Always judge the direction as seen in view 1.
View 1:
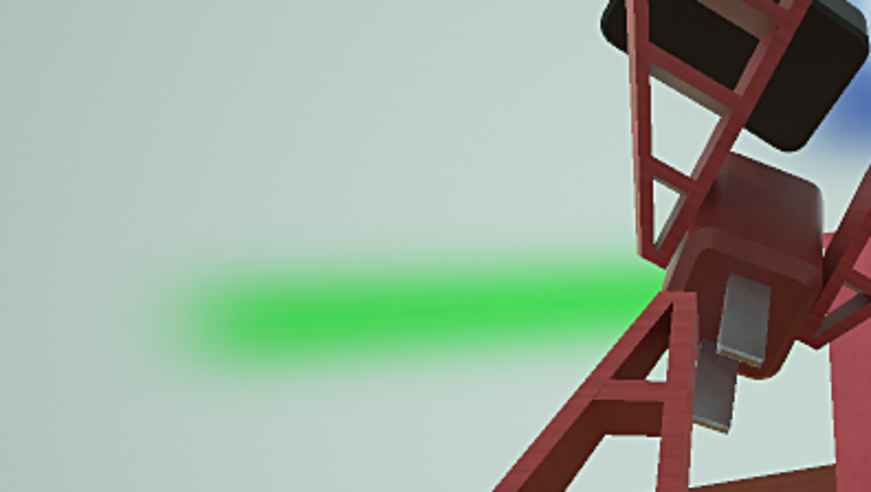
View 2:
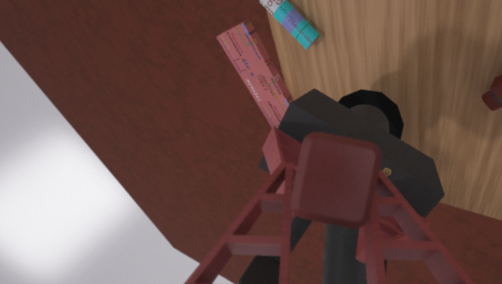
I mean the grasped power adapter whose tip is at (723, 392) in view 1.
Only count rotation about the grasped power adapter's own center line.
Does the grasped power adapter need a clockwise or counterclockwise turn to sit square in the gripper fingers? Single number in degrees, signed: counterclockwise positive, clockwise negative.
-9
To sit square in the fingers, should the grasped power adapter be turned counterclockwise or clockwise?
clockwise
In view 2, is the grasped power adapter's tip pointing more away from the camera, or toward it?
away
